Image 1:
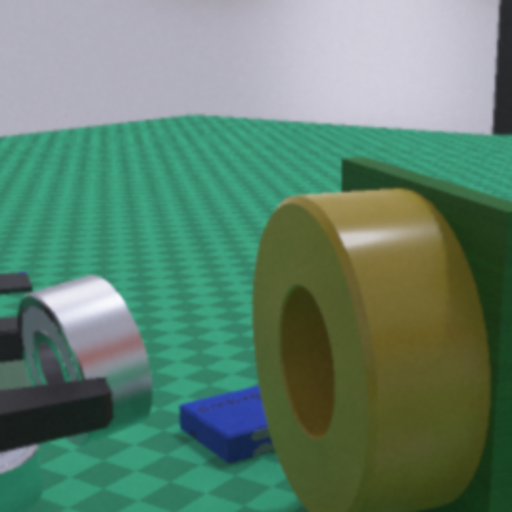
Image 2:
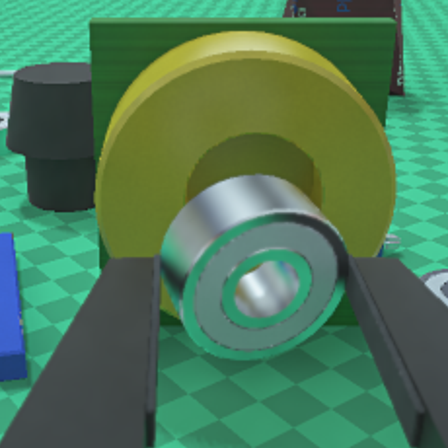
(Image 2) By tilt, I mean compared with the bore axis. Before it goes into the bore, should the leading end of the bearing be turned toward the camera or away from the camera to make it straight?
away
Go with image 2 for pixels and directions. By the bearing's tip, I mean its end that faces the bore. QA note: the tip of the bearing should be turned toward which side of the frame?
Right
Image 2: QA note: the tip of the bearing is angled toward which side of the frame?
Left
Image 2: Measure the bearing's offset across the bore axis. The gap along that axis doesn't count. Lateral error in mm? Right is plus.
-3.8 mm
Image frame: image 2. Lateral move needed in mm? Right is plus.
3.8 mm
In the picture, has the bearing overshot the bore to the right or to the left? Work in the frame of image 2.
It has overshot to the left.
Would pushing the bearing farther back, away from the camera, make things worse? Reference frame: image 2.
No
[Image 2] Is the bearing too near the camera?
Yes
